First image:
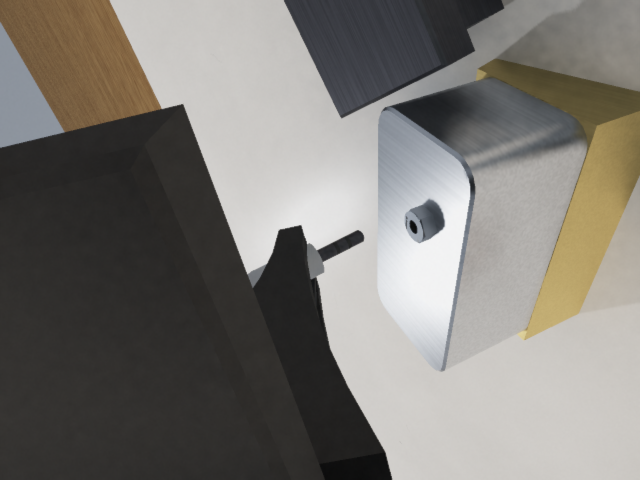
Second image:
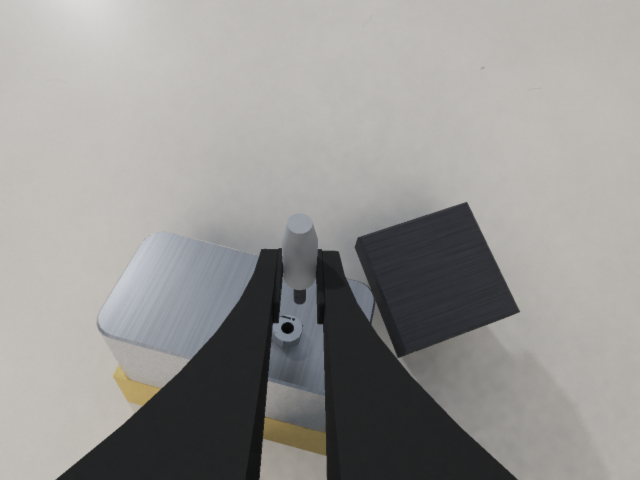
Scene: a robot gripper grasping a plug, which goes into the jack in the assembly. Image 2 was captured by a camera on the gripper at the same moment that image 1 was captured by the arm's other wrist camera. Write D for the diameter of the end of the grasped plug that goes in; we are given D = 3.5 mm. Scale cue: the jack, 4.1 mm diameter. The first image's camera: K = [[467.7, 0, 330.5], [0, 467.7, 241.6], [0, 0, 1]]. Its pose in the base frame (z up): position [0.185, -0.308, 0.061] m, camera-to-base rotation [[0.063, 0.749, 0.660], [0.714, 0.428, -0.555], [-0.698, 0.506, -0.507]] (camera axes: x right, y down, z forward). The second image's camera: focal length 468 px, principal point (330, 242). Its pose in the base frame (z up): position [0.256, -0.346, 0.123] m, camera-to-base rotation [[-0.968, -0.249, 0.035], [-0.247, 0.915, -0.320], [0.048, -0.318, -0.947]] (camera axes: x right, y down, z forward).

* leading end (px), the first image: (361, 235)
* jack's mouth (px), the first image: (413, 227)
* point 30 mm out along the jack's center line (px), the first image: (314, 265)
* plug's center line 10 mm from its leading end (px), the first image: (329, 251)
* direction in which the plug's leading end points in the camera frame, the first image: [0.85, -0.42, 0.31]
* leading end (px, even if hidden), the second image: (299, 299)
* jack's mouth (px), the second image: (287, 328)
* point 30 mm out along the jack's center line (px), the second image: (293, 274)
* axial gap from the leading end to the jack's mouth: 15.0 mm
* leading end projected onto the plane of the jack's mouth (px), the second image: (296, 324)
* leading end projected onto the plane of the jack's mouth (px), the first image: (409, 216)
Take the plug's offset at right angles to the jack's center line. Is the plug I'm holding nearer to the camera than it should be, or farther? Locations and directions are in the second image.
It's farther than it should be.
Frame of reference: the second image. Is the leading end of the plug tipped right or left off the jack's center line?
right
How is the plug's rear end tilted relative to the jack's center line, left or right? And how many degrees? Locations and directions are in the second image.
4° left
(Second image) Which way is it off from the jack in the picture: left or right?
Right
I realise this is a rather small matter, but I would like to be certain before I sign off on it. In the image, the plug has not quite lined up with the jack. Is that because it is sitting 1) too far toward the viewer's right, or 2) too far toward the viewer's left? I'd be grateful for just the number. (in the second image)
1
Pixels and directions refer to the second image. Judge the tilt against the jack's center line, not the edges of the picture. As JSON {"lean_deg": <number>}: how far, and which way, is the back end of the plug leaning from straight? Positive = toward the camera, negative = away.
{"lean_deg": 4}
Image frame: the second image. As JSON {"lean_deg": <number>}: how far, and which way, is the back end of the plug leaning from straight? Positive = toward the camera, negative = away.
{"lean_deg": 4}
